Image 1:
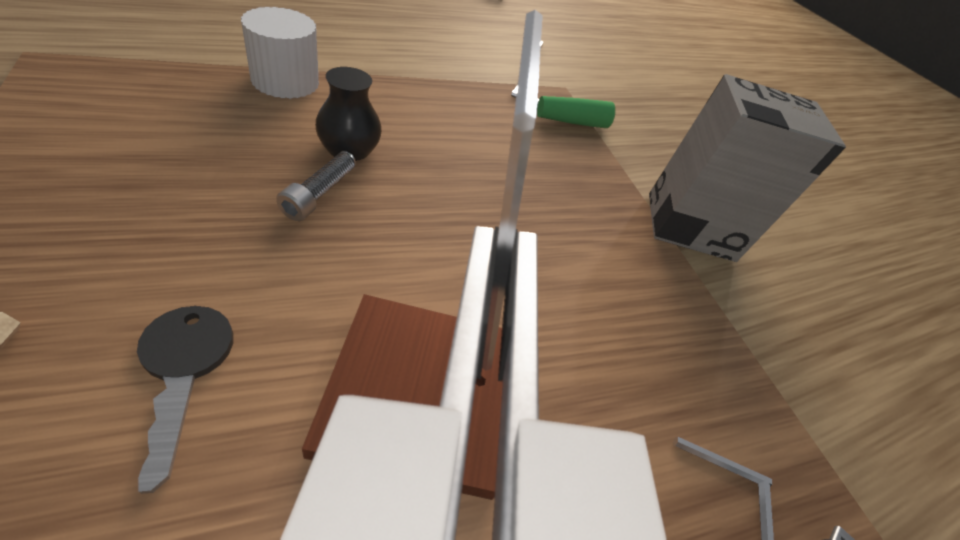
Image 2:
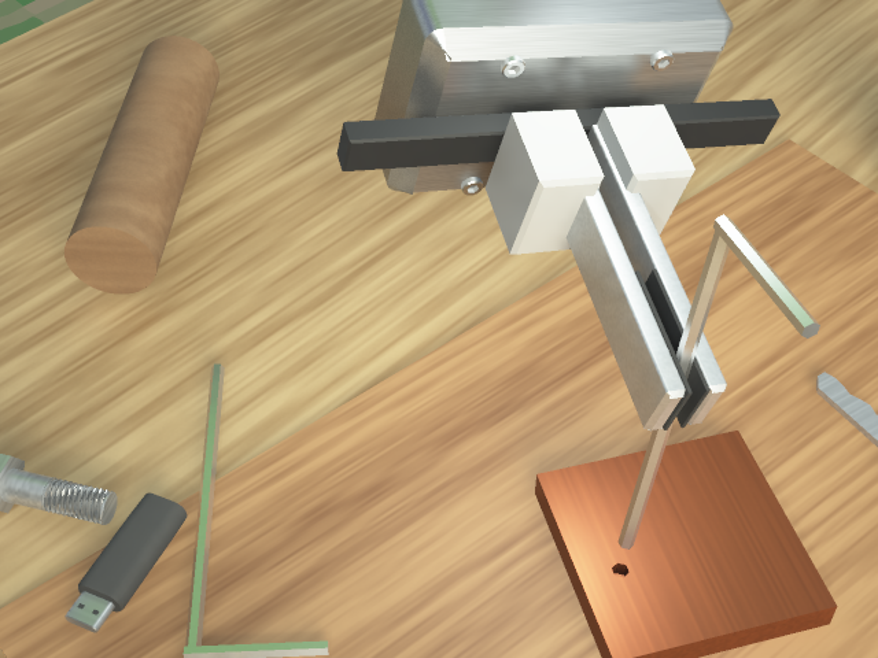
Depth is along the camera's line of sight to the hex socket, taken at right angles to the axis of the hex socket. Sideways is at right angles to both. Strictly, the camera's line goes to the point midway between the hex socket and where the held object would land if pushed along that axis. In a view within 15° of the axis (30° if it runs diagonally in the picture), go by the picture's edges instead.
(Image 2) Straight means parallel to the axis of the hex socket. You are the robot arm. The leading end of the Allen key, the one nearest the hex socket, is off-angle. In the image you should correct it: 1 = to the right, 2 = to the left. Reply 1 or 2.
1

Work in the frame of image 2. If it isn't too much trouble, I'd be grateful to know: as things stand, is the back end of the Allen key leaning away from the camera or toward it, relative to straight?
Away
